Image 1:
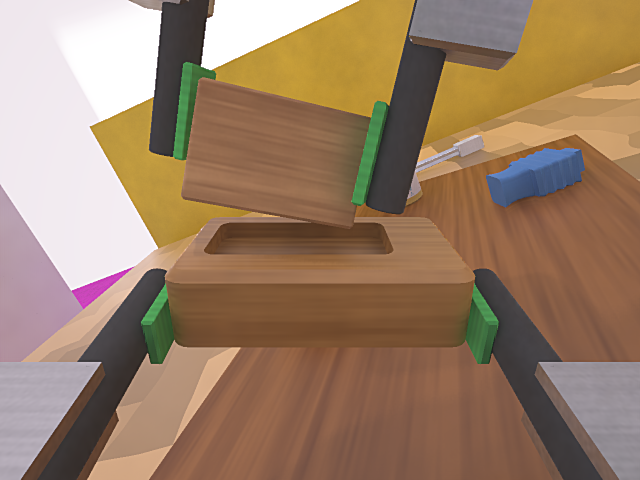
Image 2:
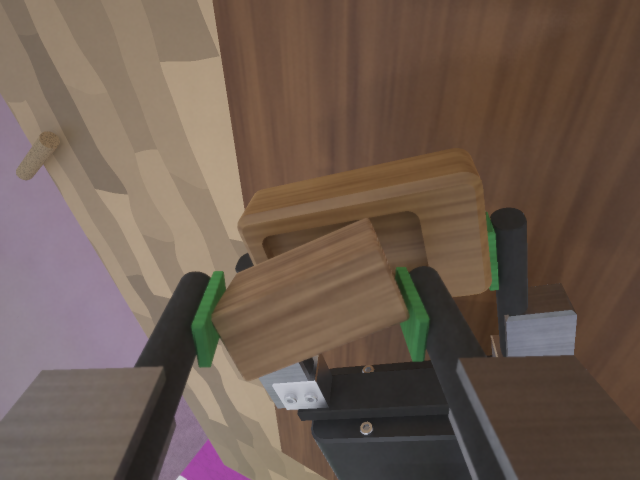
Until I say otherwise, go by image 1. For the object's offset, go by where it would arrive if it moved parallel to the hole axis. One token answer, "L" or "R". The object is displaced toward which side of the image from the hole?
L

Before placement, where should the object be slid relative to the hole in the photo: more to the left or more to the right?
It should be slid more to the right.

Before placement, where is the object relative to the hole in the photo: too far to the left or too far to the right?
It's too far to the left.

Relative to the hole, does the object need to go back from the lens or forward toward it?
Forward toward the lens, 1.1 mm.

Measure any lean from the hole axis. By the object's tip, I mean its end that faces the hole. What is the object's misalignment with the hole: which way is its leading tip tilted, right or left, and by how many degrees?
Left, 12 degrees

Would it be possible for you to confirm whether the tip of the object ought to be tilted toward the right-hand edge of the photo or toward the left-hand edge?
It ought to be tilted toward the right-hand edge.

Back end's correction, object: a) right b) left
b

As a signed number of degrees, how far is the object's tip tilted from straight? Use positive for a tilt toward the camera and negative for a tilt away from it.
+14°
